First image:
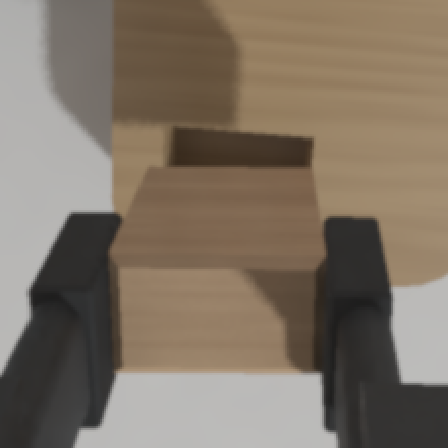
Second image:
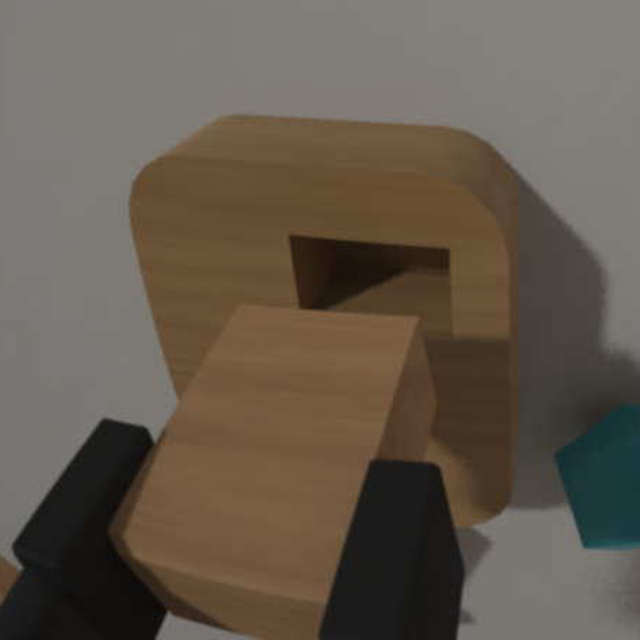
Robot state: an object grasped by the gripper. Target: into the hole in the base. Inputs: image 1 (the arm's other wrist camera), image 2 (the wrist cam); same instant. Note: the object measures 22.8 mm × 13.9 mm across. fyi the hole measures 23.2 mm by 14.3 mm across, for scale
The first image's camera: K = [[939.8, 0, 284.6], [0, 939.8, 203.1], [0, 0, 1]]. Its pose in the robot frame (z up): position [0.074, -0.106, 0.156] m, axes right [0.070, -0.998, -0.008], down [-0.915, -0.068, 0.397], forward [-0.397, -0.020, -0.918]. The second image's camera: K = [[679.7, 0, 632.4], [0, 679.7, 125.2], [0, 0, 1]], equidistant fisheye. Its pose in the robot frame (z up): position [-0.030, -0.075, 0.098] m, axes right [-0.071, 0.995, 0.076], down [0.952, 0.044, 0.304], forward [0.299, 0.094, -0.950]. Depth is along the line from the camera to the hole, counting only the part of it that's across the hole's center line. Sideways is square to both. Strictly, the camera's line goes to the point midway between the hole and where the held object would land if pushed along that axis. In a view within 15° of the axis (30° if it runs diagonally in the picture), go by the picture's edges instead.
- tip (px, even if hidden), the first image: [230, 212]
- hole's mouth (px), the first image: [236, 174]
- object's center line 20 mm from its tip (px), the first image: [224, 263]
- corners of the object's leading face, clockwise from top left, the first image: [158, 172], [302, 174], [301, 250], [160, 249]
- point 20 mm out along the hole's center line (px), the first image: [228, 228]
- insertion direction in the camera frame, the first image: [0.01, -0.40, 0.92]
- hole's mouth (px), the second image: [370, 287]
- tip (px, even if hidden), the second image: [340, 349]
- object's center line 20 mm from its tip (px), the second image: [288, 477]
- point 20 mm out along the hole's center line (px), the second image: [327, 375]
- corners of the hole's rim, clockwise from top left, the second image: [288, 234], [449, 248], [453, 336], [301, 320]
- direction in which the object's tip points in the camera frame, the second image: [-0.05, -0.40, 0.92]
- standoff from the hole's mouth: 15 mm
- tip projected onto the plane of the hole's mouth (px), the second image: [370, 288]
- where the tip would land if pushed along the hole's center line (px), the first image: [236, 174]

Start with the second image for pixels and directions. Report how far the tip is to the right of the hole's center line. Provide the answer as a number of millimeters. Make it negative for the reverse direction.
0

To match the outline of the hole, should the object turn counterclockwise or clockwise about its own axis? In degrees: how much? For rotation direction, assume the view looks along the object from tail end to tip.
4° clockwise

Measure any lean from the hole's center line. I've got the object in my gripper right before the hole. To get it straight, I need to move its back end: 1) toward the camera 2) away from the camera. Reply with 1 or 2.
1

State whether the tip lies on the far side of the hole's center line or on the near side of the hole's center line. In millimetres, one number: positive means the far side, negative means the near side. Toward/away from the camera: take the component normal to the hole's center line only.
0
